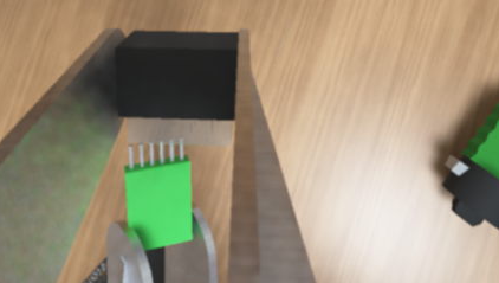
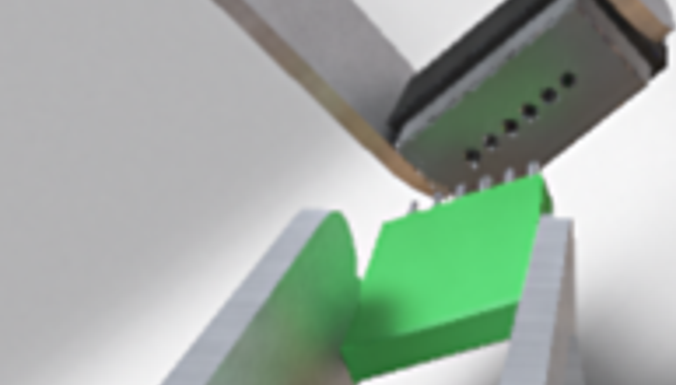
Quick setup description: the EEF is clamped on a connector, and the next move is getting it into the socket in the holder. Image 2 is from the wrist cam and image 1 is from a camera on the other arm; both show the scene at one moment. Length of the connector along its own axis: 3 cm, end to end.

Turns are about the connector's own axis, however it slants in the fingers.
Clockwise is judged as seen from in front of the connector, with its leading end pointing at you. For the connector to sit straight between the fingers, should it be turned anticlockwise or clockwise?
anticlockwise

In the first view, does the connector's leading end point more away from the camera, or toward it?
toward
